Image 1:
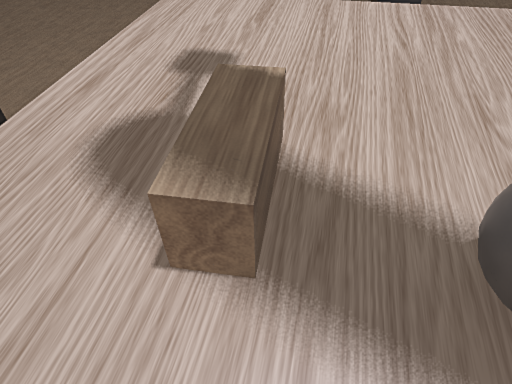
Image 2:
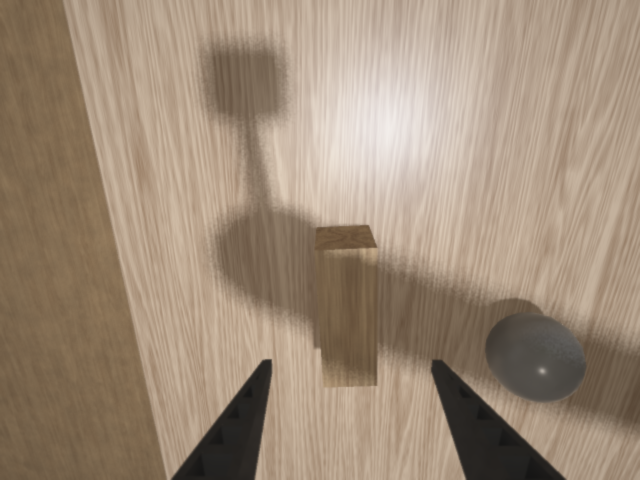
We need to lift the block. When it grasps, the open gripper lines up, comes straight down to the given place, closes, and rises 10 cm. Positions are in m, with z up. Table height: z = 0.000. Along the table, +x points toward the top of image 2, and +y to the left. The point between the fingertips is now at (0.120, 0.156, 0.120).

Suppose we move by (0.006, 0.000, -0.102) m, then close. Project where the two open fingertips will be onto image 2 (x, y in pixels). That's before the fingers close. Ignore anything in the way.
(293, 256) and (390, 256)

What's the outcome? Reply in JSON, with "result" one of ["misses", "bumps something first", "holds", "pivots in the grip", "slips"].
{"result": "holds"}
